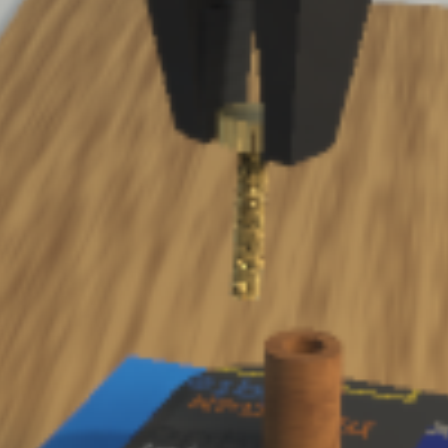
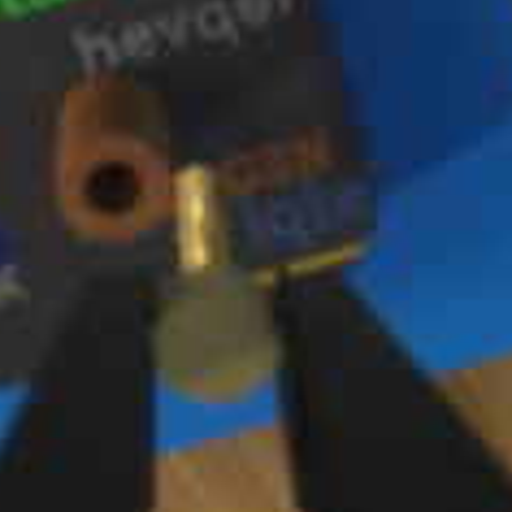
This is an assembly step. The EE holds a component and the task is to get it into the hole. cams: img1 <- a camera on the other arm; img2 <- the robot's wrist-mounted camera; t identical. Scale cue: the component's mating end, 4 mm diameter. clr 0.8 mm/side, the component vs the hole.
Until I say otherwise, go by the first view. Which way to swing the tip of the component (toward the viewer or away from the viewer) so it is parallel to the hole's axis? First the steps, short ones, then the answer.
If it were straight, the component would be seen about 67° from end-on
It's seen about 70° from end-on
Its tail end leans 70 - 67 = 3° away from the viewer, so its tip points toward the viewer
=> Away

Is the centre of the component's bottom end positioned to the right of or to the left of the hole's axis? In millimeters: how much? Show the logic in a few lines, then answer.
Tip at (245, 295), hole at (303, 345)
Gap along the axis ≈ 6.1 mm
Pushed straight in, it lands at (245, 337)
Its miss has a component of 58.8 px to the left
Scale that way ≈ 7.58 px/mm
Offset = 58.8 / 7.58 = 7.8 mm
=> Left, 7.8 mm
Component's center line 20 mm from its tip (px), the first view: (253, 149)
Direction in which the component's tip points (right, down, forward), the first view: [-0.10, 0.91, 0.39]
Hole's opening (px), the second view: (113, 189)
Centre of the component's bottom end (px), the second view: (199, 186)
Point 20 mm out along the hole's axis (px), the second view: (111, 294)
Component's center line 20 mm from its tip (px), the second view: (212, 312)
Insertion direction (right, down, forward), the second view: [0.00, -0.29, 0.96]
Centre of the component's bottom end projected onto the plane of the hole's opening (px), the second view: (196, 158)
